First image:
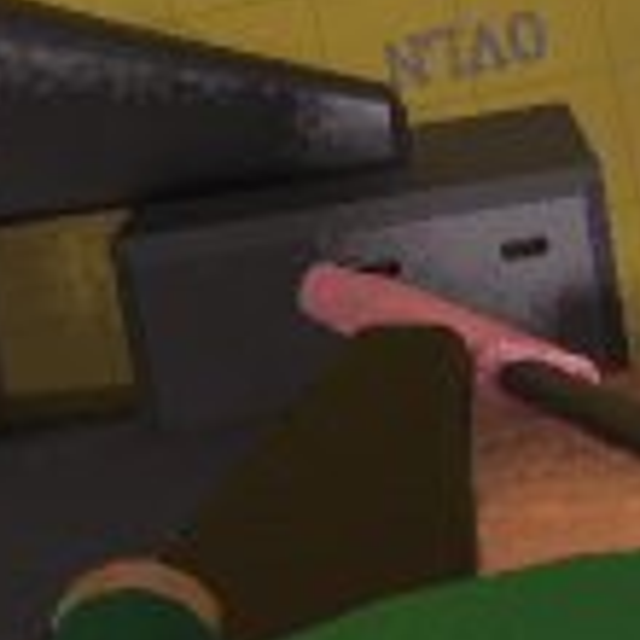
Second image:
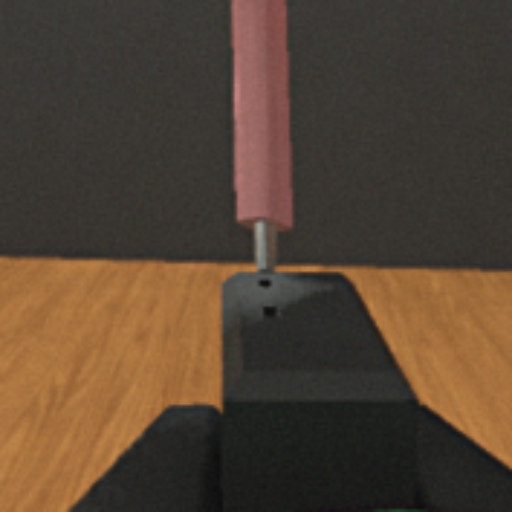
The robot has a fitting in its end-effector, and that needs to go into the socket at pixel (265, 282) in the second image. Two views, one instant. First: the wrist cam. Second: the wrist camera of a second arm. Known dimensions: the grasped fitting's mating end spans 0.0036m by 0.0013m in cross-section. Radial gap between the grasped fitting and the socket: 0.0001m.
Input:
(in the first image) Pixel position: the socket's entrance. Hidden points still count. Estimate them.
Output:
[524, 248]
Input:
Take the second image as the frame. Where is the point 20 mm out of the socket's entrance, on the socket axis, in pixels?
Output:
[266, 117]
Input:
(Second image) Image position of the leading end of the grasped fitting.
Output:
[266, 271]
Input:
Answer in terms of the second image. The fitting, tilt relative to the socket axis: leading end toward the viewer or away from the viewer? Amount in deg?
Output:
23° toward
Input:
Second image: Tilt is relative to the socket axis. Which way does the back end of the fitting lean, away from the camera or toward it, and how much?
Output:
Away from the camera, 23 degrees.
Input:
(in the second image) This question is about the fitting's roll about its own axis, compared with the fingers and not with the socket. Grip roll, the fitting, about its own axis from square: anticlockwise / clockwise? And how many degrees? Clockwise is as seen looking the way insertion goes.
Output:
Unclear from this view: probably between 33° clockwise and 3° clockwise. I'd look again from closer, or from another side.
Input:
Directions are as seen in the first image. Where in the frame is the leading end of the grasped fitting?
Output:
[328, 287]
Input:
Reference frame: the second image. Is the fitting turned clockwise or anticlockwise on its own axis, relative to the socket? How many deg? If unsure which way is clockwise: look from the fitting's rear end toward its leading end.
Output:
Can't tell exactly from this view: probably between 33° clockwise and 3° clockwise. A closer look or another angle would help.
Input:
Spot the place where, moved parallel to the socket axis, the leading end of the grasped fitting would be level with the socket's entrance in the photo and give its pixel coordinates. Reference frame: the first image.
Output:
[331, 270]
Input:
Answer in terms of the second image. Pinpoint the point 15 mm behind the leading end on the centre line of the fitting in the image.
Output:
[263, 133]
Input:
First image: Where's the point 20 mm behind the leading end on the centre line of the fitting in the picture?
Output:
[430, 334]
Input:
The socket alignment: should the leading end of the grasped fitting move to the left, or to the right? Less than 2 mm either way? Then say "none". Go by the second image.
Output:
none
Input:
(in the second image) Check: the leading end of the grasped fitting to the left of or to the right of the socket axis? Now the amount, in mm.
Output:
0 mm
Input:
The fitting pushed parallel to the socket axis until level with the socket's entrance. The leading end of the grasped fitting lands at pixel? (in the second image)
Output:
[266, 320]
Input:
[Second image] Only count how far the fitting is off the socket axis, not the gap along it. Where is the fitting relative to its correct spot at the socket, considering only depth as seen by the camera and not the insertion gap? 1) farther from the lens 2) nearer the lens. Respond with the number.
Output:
2
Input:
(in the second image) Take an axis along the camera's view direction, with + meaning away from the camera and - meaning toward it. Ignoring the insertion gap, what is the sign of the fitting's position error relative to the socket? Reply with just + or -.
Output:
-
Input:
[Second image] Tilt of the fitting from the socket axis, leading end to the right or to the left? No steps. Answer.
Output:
right
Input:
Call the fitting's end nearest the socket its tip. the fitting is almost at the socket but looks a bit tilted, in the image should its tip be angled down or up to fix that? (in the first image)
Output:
its tip should be angled up.
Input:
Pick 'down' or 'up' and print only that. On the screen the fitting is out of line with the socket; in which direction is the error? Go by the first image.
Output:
down
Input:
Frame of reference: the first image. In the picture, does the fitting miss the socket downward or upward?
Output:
It misses downward in the picture.
